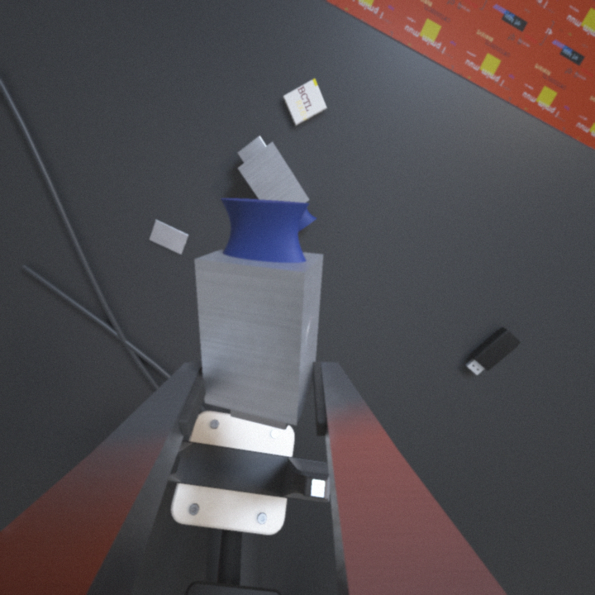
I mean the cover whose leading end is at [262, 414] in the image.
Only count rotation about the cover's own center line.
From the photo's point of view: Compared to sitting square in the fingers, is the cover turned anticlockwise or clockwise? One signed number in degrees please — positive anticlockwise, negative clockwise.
-16

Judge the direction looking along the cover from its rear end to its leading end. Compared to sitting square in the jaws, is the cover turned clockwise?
Yes

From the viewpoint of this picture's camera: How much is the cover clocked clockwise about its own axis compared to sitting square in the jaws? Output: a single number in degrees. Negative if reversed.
16

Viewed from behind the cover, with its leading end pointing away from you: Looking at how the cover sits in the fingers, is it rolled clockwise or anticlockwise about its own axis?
Clockwise
